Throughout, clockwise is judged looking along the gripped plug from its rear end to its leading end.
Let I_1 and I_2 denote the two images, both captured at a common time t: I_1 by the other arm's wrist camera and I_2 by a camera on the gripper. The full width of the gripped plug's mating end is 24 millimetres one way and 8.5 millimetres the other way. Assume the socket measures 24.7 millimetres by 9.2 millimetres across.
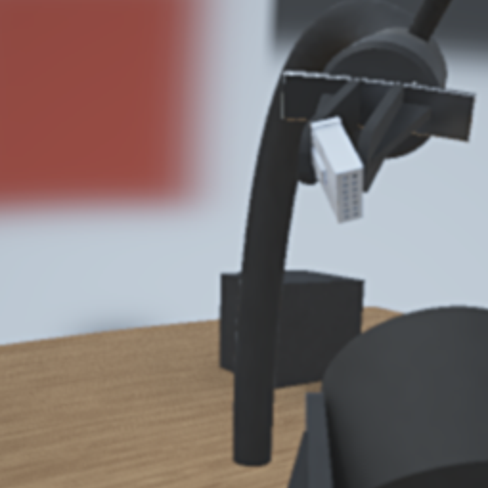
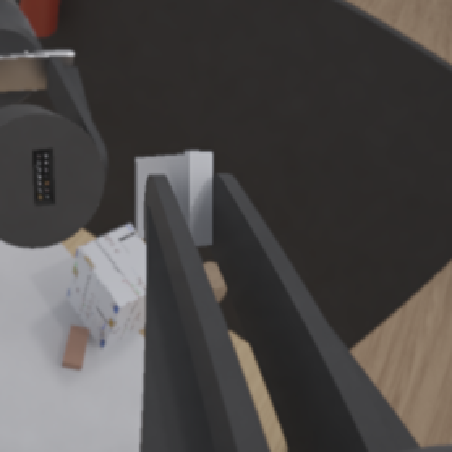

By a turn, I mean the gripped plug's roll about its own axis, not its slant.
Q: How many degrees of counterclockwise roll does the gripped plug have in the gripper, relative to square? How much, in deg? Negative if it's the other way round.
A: 0

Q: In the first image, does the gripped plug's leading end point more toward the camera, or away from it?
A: Toward
